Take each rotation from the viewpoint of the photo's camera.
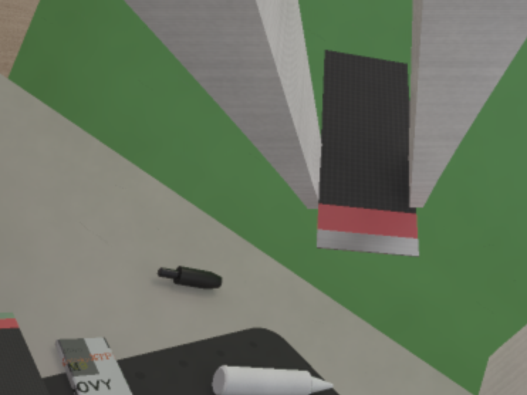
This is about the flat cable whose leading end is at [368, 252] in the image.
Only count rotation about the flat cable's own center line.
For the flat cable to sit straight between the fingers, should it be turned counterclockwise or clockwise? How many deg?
Counterclockwise, 15 degrees
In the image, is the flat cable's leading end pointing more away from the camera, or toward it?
Toward
